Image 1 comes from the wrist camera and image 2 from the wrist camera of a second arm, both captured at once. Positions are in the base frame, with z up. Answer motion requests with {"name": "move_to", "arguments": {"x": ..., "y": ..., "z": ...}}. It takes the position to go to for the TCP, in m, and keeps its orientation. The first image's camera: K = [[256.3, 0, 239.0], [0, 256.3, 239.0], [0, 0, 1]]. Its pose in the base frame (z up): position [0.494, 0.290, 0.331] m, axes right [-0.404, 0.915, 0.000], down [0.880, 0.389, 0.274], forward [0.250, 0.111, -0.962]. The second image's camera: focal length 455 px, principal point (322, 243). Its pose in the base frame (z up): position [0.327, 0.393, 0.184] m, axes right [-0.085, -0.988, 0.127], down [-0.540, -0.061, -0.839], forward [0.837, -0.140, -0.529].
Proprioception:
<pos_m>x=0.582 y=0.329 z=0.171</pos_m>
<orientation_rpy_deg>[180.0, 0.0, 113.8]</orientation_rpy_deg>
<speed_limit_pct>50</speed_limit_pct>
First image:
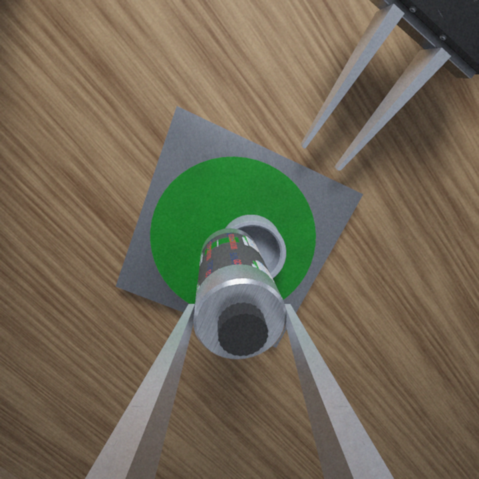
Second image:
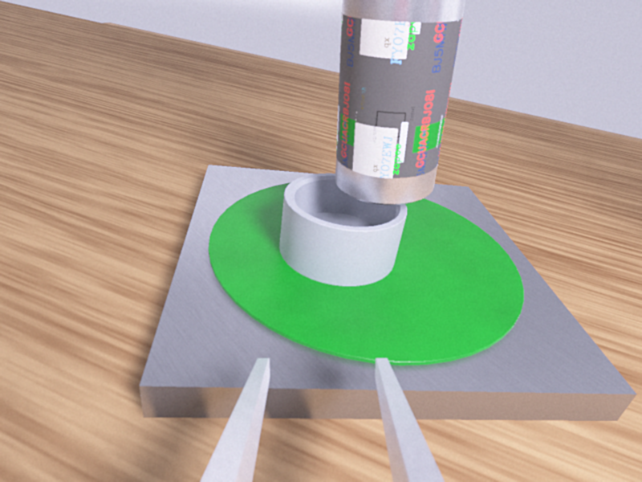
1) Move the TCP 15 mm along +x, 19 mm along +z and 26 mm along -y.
{"name": "move_to", "arguments": {"x": 0.597, "y": 0.303, "z": 0.190}}
